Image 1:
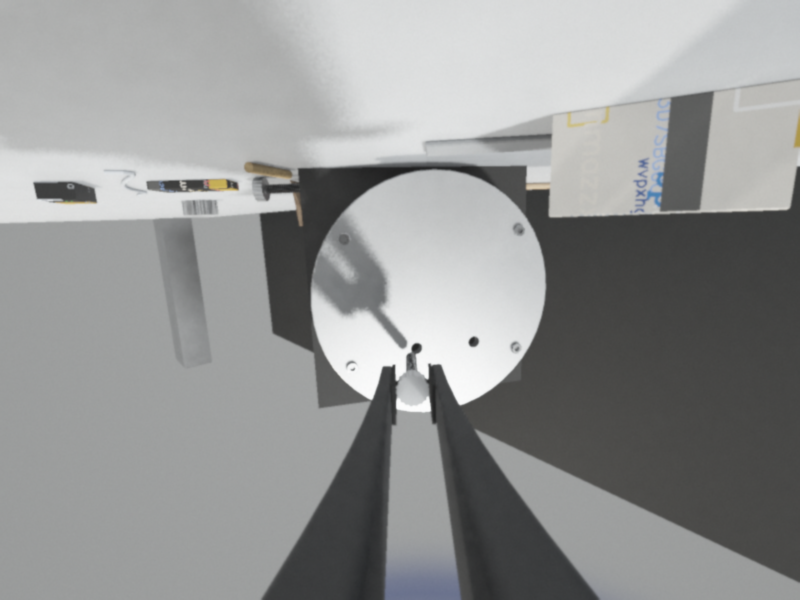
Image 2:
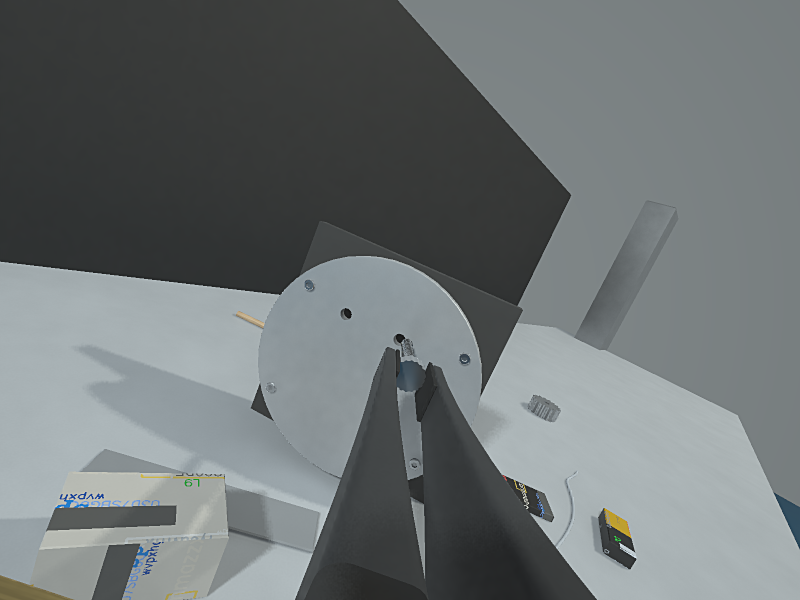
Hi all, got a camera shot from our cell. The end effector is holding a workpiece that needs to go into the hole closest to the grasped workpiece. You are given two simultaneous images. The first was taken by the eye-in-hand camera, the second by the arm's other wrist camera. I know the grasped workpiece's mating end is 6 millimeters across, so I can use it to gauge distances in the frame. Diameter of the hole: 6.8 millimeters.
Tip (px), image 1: (411, 357)
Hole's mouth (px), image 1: (416, 348)
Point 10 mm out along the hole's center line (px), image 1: (421, 354)
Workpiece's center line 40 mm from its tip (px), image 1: (412, 388)
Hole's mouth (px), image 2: (399, 339)
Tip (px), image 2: (406, 343)
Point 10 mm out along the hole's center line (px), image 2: (395, 343)
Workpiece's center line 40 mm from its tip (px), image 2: (408, 374)
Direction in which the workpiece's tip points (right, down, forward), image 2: [0.01, -0.20, 0.98]
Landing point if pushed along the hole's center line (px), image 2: (409, 340)
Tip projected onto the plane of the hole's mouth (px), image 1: (407, 352)
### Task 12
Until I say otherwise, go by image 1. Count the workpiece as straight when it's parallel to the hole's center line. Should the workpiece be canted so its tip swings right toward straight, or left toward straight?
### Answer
Left
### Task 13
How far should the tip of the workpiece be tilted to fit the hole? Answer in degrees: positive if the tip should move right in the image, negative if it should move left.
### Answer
-14°
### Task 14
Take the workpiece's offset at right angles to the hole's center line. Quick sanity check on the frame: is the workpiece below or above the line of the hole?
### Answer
Below
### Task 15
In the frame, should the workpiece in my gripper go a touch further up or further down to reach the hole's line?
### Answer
up
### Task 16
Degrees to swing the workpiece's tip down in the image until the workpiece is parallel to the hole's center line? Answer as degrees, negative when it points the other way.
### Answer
0
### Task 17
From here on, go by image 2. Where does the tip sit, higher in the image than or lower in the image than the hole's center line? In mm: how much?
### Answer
Lower, 0.2 mm
